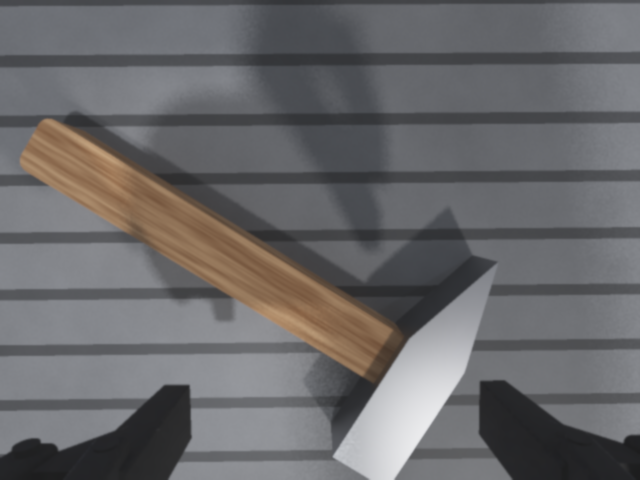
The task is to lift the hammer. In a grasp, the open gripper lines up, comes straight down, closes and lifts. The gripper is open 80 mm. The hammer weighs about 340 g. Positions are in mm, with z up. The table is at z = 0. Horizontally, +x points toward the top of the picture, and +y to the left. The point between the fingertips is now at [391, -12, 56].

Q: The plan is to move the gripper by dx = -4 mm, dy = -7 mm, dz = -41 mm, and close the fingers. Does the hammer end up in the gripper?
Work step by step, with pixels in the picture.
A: Open fingertips: [244, 367] and [453, 364]
Their height above the table: 14 mm
Way in: a finger hits the hammer at [463, 353].
Answer: No.
